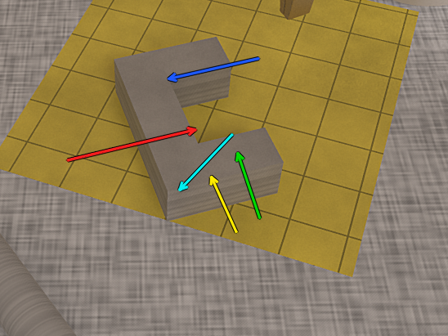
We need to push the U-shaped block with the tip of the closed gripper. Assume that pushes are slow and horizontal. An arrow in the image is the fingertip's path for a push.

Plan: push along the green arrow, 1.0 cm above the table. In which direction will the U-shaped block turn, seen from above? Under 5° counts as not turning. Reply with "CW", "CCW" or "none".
CCW
